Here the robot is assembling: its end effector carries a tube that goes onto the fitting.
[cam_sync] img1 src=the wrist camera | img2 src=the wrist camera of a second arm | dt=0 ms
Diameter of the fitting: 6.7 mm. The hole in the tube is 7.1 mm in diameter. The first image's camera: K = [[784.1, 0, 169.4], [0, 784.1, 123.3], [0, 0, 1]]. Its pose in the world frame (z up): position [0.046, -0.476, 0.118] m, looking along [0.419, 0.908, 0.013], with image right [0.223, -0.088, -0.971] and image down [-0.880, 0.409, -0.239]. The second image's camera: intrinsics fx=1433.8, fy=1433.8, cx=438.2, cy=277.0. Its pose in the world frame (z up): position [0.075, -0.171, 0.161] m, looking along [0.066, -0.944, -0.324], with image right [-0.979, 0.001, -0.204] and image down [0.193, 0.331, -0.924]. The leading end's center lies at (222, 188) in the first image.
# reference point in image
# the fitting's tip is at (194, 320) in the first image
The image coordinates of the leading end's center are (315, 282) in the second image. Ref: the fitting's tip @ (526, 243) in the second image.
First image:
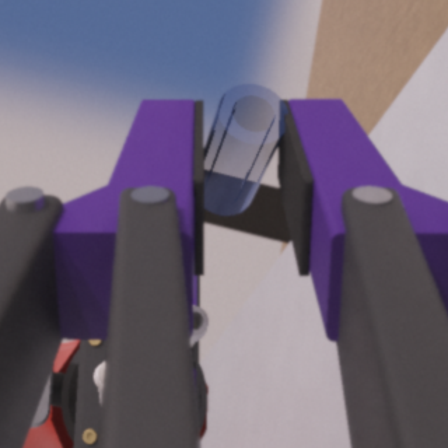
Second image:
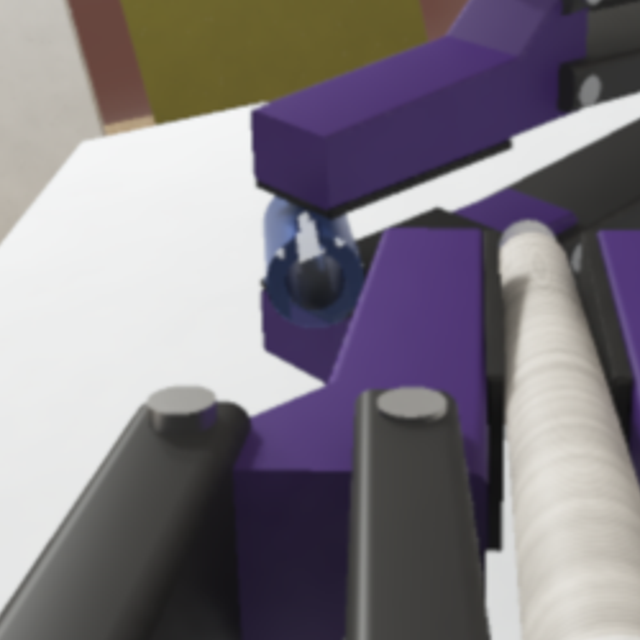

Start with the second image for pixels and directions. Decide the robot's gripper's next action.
Swing the tube's tail end 9° right and 5° toward the bottom of the picture, pivoting on its leading end. Shift the tube 25 mm right and 5 mm toward the top of the picture. Then guide it straight on.

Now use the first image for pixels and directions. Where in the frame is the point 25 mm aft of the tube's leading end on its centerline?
(250, 120)

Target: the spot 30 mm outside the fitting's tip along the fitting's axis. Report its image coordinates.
(242, 289)

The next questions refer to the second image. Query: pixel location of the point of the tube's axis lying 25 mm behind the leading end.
(306, 228)

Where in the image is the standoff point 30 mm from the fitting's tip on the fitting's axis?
(519, 202)

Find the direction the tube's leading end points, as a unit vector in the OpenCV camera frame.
[0.13, 0.29, -0.95]

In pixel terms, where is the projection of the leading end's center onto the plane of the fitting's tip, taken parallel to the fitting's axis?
(314, 284)

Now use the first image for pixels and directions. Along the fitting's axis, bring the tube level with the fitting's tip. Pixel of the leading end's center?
(221, 190)

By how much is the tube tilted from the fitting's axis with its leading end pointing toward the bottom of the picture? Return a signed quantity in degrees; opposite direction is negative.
9

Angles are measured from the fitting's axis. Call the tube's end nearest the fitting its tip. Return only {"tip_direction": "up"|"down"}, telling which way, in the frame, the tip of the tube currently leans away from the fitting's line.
{"tip_direction": "down"}
